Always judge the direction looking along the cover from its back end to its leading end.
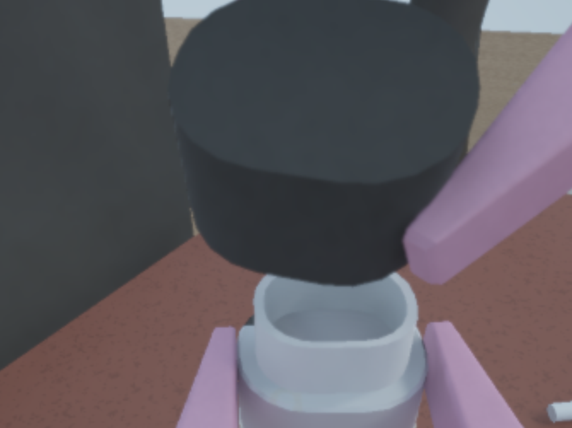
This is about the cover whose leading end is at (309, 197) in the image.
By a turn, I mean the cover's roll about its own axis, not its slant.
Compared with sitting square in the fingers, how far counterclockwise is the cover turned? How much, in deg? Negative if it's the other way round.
29.8
